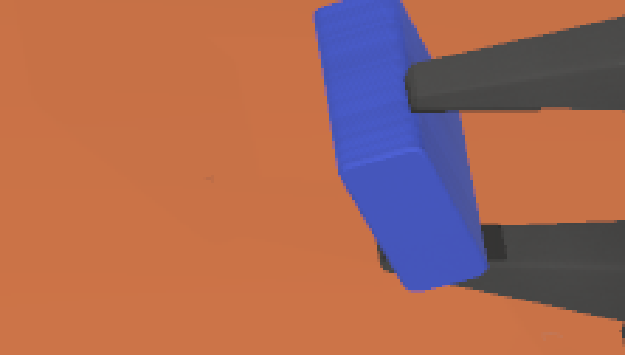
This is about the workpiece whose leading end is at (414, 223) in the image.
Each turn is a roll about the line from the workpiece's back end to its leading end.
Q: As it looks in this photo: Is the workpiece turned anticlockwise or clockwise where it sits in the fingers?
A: anticlockwise
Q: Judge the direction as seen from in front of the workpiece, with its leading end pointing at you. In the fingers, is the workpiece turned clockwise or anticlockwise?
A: anticlockwise
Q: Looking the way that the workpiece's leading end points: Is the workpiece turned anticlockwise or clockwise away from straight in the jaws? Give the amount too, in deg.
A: clockwise, 25 deg
